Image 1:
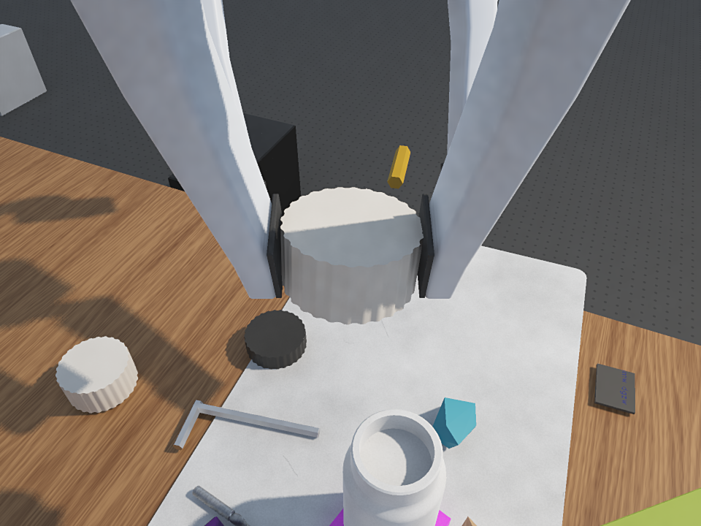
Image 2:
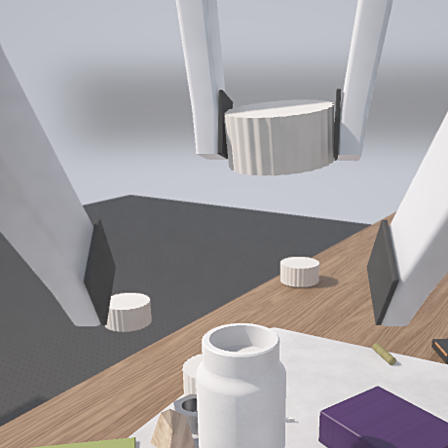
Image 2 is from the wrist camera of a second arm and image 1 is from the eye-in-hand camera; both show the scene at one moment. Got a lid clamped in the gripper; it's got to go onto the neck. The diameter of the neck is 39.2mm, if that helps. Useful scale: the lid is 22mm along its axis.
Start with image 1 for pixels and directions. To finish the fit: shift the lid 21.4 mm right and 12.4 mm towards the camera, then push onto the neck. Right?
Not yet. Tilt the lid's rear end 3° left and 7° towards the camera, pivoting on its lower end. Then make that move, and slide it straight on.
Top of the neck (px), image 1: [396, 448]
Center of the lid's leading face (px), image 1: [348, 278]
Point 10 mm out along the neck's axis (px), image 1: [398, 436]
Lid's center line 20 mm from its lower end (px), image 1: [352, 228]
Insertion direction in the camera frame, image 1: [0.00, 0.72, 0.69]
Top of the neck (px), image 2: [240, 338]
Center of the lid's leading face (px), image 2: [281, 162]
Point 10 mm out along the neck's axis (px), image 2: [240, 319]
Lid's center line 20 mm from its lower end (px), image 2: [278, 112]
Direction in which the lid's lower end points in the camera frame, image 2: [0.09, 0.90, 0.43]
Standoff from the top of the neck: 88.9 mm
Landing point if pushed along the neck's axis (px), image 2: [278, 352]
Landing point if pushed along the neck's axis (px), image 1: [349, 419]
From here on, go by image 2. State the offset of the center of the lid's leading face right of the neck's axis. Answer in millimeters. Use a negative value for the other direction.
18.4
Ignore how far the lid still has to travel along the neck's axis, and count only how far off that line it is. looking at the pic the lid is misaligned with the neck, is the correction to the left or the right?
to the left
